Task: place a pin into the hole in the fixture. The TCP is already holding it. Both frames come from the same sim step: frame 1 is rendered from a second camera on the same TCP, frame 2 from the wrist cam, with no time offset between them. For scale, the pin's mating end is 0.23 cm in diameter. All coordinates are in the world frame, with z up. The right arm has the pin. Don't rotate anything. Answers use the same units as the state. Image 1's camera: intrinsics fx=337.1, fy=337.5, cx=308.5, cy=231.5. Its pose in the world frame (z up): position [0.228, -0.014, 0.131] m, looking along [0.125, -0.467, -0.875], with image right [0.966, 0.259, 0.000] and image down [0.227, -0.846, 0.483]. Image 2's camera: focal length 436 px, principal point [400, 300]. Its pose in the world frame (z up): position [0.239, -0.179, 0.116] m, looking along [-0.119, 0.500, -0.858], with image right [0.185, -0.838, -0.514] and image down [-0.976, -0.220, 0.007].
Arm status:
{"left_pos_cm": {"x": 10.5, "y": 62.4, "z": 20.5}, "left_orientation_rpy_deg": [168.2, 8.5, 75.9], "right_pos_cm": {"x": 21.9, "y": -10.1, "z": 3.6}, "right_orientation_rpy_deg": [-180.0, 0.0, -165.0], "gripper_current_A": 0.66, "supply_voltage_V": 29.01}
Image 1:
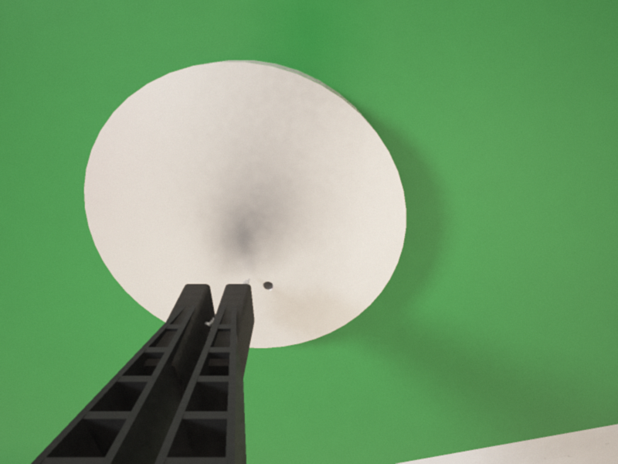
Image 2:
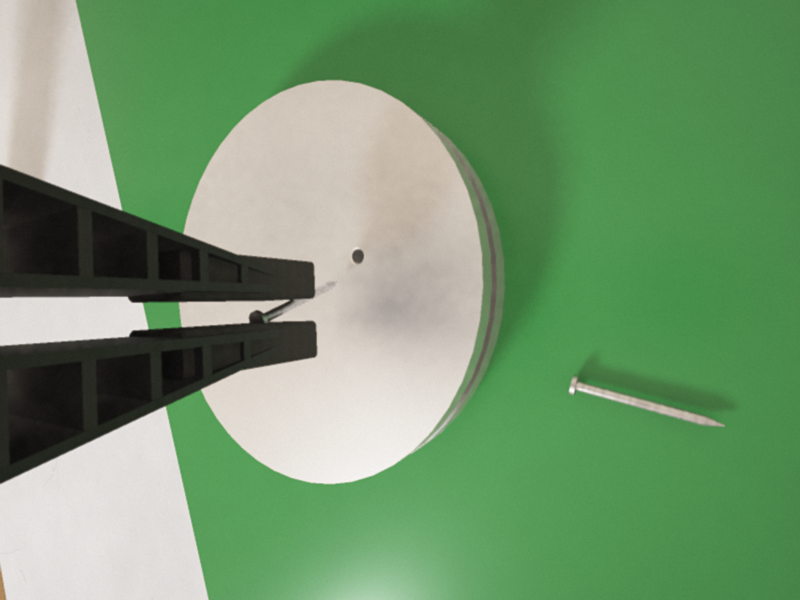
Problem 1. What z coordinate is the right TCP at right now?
3.6
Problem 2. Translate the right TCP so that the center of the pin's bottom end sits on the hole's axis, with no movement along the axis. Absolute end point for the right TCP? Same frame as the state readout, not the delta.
{"x": 22.7, "y": -10.5, "z": 3.6}
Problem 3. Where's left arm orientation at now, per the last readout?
[168.2, 8.5, 75.9]
